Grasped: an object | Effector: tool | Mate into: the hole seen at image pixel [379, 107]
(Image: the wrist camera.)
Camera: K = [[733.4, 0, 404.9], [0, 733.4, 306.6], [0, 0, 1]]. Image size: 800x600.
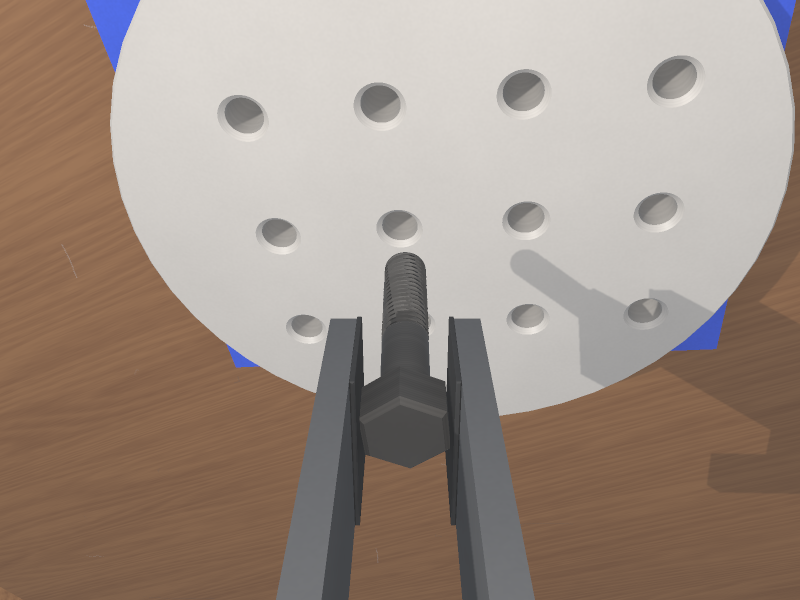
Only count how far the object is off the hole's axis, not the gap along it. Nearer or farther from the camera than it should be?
farther
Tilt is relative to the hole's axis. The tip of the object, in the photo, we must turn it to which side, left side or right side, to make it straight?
right
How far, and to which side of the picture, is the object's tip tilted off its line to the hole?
3° to the left
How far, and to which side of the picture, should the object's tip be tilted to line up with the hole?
3° to the right
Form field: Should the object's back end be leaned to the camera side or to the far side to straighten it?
The back end should be leaned 8° to the far side.
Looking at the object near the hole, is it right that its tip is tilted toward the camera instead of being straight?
No
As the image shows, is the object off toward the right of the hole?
Yes
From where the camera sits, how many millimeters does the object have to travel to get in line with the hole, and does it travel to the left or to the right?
10 mm, to the left
